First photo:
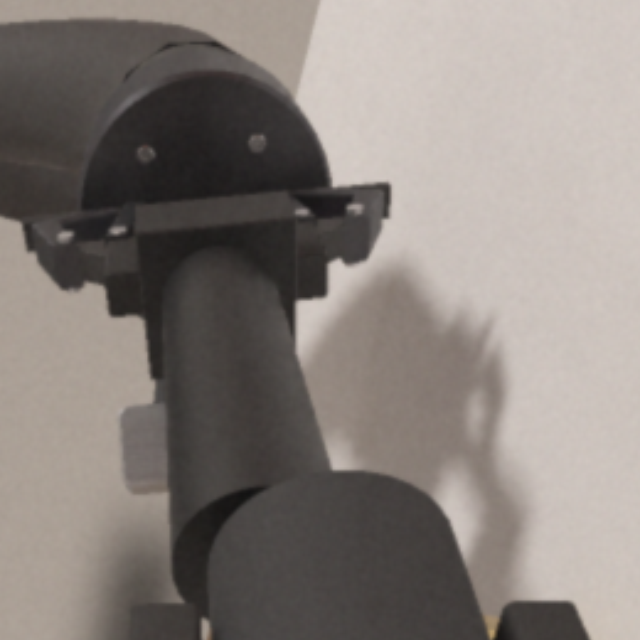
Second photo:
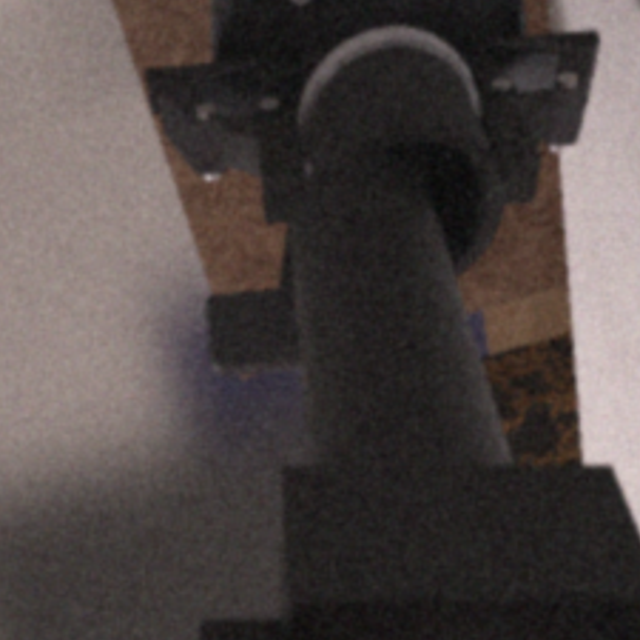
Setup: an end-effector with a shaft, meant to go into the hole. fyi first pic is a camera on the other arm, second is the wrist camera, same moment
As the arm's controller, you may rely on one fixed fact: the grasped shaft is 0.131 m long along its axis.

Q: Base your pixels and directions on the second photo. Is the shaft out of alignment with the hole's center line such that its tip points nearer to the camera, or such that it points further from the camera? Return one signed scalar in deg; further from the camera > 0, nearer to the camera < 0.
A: 6
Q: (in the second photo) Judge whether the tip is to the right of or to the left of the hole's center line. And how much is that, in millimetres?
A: left, 10 mm
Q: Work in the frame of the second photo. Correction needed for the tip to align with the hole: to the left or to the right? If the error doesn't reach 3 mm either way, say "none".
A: right
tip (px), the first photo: (263, 563)
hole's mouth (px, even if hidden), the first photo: (330, 568)
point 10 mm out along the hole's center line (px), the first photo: (323, 526)
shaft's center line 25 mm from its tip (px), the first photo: (248, 479)
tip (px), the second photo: (361, 221)
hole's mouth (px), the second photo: (411, 214)
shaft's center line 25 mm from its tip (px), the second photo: (372, 279)
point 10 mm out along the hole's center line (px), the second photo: (418, 240)
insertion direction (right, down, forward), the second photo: [-0.04, -0.75, 0.66]
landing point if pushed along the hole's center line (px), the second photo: (361, 217)
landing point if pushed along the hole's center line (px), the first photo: (263, 570)
